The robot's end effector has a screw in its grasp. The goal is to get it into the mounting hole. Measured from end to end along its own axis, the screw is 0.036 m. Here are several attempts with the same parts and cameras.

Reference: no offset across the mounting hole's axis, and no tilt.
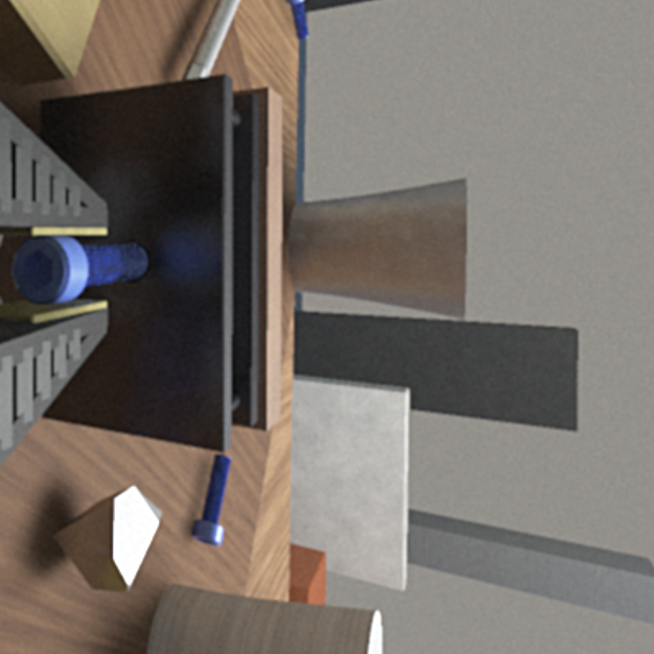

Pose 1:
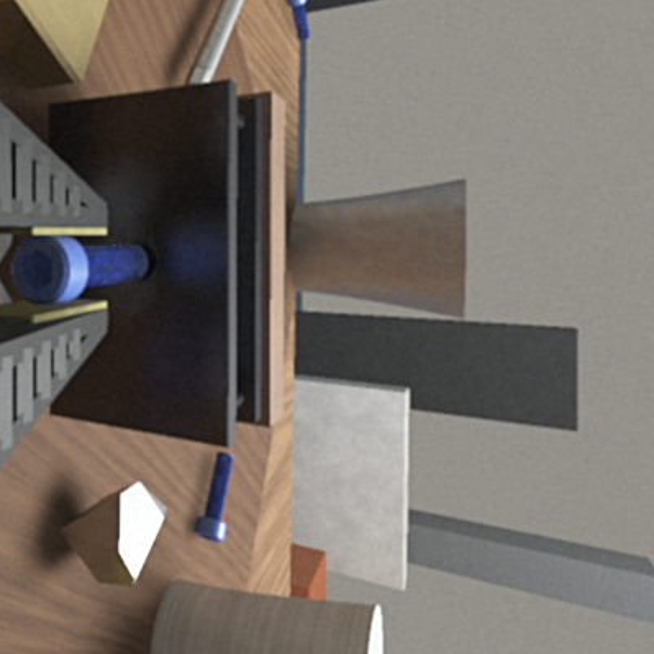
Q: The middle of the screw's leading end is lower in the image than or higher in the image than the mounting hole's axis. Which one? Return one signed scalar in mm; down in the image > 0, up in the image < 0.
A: 0.0
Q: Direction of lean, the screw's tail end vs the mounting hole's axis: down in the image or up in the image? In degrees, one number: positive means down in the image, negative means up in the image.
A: -0.4
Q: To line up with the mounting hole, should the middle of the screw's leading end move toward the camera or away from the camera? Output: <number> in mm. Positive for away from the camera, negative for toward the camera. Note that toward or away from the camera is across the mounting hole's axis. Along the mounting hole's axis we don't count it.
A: 0.1
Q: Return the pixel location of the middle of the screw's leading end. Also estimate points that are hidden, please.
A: x=132, y=262

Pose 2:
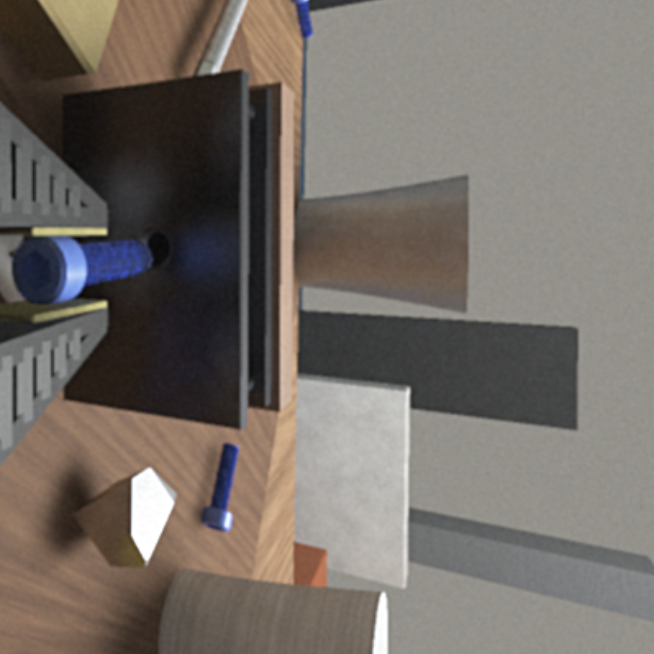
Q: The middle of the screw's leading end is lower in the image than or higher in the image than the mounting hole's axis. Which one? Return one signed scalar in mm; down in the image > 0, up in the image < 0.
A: 1.8
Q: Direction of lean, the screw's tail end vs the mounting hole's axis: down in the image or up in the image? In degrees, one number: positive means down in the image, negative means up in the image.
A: 1.5
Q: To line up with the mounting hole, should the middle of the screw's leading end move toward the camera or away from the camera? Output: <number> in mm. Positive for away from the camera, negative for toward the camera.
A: -0.3
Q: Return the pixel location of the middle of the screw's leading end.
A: x=136, y=257

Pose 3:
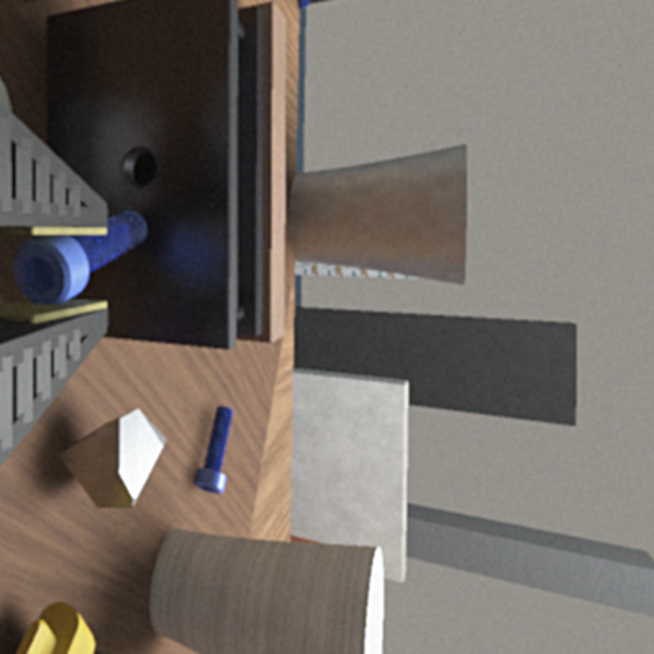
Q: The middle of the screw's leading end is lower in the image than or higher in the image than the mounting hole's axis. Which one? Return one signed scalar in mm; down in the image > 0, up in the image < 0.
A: 13.6
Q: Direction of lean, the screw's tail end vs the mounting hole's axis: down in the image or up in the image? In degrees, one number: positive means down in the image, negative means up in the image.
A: 13.3
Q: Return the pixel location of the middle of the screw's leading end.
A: x=131, y=228

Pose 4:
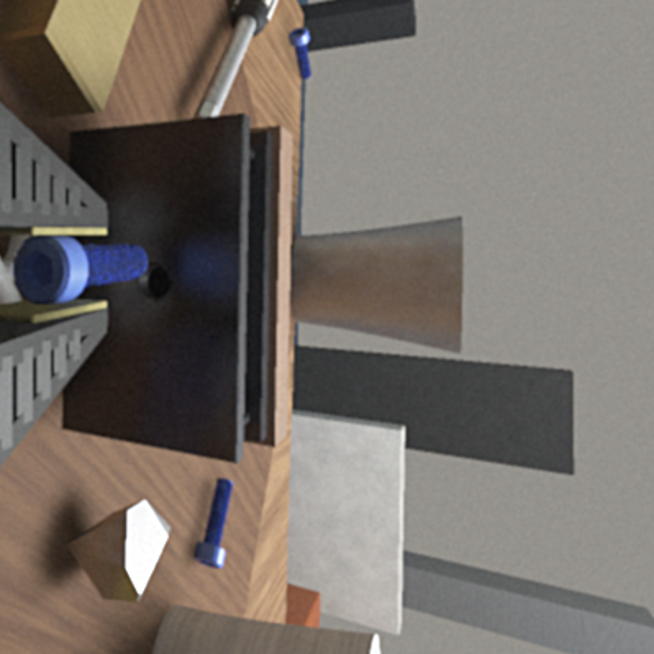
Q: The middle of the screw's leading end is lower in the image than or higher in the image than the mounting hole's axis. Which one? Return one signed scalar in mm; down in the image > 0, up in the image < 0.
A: -4.8
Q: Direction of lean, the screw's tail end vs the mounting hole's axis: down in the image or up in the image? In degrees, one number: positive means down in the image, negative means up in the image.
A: 3.2
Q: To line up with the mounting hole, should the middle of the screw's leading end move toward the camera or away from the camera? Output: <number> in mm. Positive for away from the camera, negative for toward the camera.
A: 0.3
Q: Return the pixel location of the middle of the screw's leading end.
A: x=132, y=261

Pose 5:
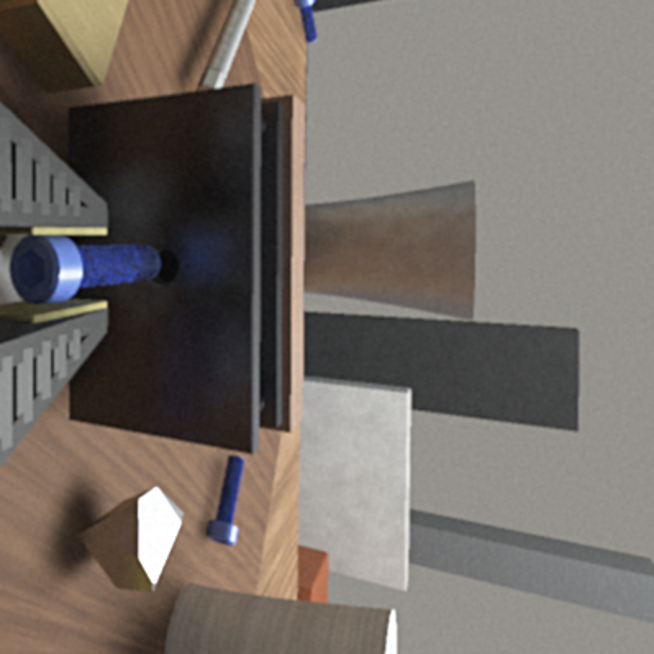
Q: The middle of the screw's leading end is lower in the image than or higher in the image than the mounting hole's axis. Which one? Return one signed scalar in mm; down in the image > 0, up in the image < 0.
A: -1.2
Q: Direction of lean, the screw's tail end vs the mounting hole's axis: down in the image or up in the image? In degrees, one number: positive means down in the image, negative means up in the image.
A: -1.3
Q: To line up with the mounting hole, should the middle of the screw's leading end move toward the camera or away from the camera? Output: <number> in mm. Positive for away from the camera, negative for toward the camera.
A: -0.9
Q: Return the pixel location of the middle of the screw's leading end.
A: x=145, y=262
